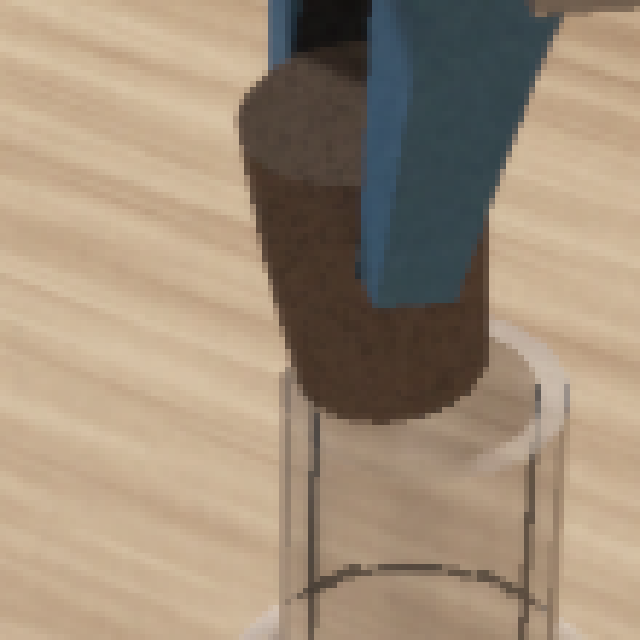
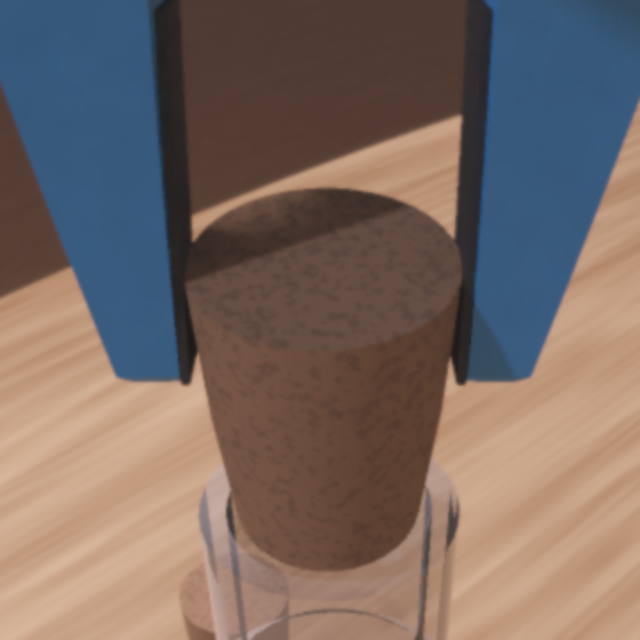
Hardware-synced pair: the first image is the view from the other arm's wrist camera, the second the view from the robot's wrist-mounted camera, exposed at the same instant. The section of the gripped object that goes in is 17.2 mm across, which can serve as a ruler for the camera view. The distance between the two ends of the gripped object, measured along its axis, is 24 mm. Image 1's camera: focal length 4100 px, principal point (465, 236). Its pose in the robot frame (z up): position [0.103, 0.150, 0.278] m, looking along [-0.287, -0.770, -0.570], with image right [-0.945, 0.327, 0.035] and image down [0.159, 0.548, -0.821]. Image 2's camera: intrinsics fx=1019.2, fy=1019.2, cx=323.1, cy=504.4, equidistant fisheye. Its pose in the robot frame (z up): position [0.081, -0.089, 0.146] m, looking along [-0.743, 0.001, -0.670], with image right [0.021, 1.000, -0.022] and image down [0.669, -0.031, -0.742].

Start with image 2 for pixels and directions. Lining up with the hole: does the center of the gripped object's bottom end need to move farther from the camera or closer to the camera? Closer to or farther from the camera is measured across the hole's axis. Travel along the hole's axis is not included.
farther
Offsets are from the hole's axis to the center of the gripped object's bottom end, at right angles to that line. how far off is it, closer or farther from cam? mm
closer, 3.0 mm
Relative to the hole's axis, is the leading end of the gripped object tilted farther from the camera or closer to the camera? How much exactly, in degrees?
farther, 7 degrees
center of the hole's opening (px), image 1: (426, 390)
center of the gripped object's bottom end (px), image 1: (390, 360)
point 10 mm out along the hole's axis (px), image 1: (430, 285)
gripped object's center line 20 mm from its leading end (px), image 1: (364, 150)
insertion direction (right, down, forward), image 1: [-0.04, 0.82, 0.57]
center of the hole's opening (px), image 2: (328, 504)
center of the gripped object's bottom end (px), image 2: (327, 497)
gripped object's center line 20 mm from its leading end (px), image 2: (323, 303)
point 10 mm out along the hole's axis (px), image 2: (326, 411)
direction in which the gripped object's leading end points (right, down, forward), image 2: [0.02, 0.65, 0.76]
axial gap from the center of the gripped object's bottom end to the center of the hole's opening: 3.4 mm
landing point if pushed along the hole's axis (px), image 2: (328, 528)
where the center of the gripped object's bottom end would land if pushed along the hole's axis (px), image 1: (389, 396)
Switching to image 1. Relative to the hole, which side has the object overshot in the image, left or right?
Left
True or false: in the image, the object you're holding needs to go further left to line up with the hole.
False
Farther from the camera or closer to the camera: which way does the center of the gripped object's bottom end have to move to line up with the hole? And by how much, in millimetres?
farther, 0.9 mm
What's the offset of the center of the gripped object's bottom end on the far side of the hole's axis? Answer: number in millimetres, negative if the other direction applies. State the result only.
-0.9
